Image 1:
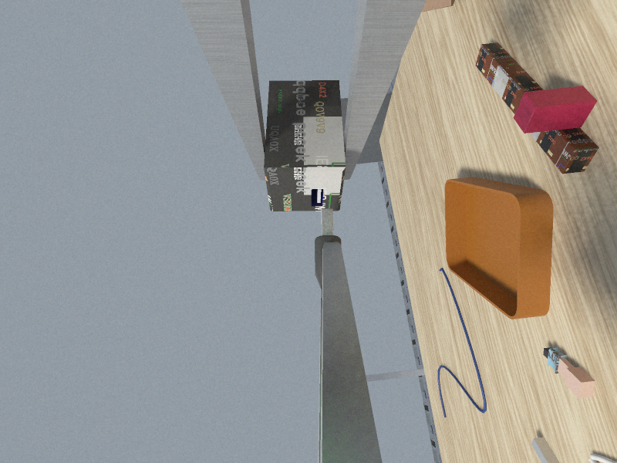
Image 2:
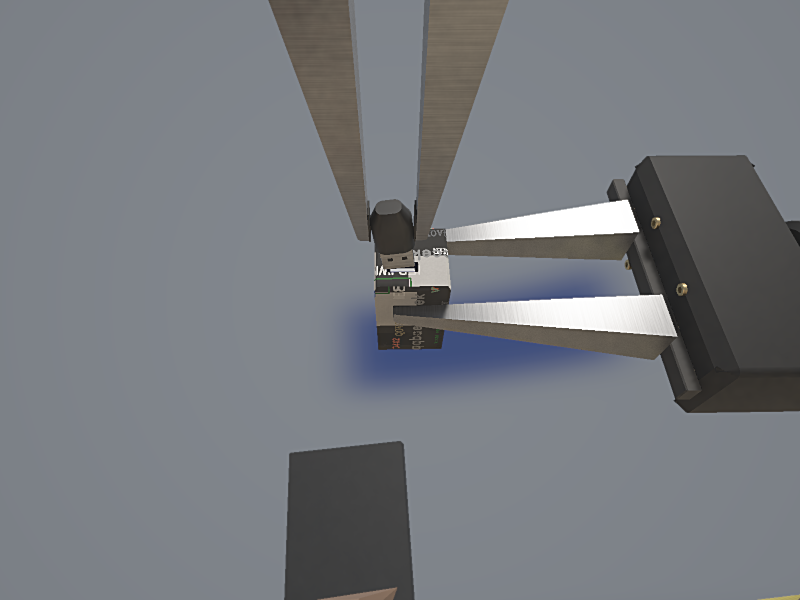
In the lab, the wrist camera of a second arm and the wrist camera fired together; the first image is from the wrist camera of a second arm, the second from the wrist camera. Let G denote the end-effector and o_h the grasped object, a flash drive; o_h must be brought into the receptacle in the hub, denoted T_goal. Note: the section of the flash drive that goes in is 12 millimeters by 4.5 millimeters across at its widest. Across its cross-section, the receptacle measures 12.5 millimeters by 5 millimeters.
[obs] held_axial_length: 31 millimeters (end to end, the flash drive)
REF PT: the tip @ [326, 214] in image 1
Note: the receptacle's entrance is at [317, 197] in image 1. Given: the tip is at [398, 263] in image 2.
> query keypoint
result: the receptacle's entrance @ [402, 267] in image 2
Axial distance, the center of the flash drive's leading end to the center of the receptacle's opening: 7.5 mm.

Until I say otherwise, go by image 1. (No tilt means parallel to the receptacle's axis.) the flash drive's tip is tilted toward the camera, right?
yes
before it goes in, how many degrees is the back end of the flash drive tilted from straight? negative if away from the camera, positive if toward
-6°
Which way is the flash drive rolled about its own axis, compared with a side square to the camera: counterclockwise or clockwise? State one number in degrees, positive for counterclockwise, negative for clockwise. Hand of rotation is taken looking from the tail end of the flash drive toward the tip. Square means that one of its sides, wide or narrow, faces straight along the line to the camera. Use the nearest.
-2
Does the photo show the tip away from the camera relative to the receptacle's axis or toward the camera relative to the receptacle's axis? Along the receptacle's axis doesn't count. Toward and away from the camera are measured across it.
Away
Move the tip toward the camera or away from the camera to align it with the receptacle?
Toward
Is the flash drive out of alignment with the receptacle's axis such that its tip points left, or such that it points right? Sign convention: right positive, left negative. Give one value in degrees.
0
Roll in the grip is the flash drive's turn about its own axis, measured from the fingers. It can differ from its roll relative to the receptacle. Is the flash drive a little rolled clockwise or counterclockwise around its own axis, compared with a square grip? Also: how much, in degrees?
Counterclockwise, 2°
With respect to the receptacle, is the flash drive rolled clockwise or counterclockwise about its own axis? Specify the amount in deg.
Counterclockwise, 2°
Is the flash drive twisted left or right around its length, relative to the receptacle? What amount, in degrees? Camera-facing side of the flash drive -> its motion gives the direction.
Left, 2°
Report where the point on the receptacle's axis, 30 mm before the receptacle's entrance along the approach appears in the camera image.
[318, 262]
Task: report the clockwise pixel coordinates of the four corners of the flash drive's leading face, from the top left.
[321, 208], [332, 208], [331, 221], [321, 221]
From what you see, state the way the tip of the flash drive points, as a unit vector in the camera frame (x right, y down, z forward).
[-0.01, -0.91, 0.40]
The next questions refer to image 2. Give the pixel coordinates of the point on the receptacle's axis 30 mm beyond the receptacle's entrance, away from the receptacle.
[403, 214]
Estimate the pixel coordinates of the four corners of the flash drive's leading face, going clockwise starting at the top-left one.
[382, 260], [414, 257], [415, 266], [383, 269]
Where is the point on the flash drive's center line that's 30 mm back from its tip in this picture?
[388, 208]
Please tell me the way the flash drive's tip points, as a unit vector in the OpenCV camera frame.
[0.11, 0.54, 0.84]
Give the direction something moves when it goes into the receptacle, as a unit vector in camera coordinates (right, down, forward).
[0.00, 0.54, 0.84]
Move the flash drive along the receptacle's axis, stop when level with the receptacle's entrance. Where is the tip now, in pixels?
[398, 275]
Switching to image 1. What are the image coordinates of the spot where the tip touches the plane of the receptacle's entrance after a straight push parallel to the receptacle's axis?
[326, 200]
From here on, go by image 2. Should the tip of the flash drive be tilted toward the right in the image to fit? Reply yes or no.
no
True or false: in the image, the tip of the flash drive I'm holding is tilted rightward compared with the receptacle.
True
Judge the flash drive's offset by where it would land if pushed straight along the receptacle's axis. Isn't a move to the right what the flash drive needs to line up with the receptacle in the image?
Yes
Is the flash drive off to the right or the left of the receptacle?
It's off to the left.
